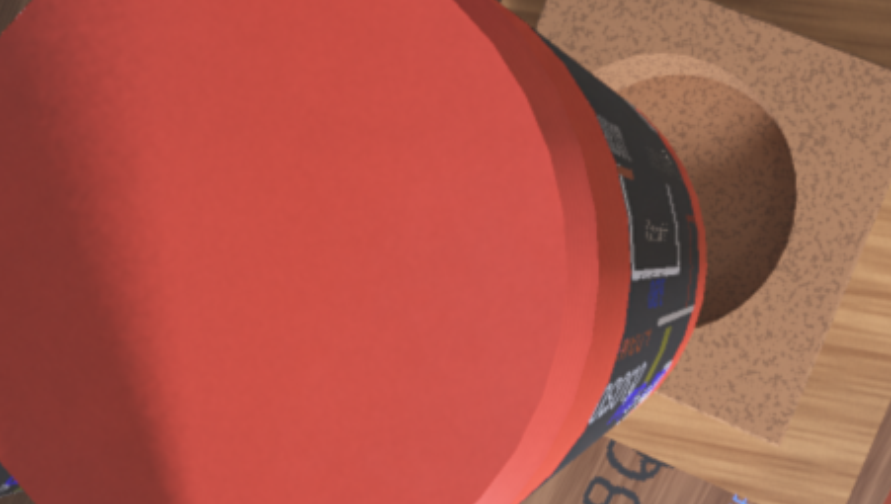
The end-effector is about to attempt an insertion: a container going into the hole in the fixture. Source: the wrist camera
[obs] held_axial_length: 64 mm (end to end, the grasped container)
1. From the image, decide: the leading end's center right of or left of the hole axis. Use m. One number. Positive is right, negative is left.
-0.0063

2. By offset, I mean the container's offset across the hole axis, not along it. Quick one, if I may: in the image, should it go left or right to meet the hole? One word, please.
right

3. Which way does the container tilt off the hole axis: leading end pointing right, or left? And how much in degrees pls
1° left

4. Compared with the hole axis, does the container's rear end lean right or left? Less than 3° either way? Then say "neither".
neither

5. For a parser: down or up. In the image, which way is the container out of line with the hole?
down
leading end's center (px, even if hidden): x=522, y=258
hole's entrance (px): x=657, y=194
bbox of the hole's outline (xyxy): [523, 53, 796, 333]
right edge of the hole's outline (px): x=796, y=193
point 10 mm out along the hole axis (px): x=647, y=191

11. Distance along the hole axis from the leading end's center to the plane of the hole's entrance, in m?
Can't tell exactly from nearly end-on: about 0.0530 to 0.0740 m. A side view would settle it.
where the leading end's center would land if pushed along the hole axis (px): x=631, y=256
